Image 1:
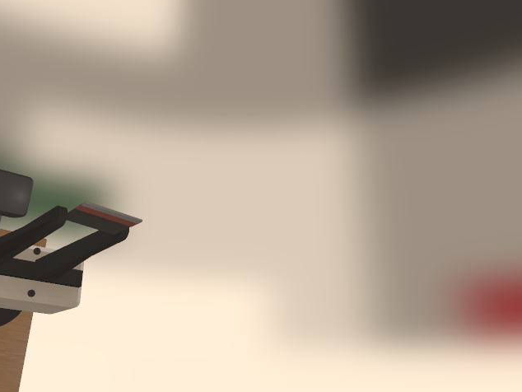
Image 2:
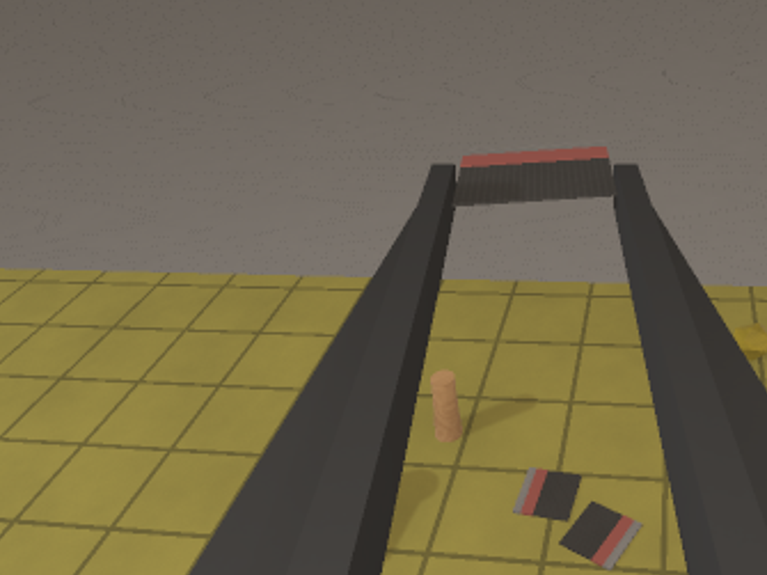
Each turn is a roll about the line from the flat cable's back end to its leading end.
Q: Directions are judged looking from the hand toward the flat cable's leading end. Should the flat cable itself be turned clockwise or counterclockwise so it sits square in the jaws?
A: Clockwise
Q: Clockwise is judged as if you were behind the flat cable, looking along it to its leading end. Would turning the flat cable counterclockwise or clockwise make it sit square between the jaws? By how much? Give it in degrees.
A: 4° clockwise
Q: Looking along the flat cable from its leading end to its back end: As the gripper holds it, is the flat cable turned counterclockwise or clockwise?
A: Clockwise
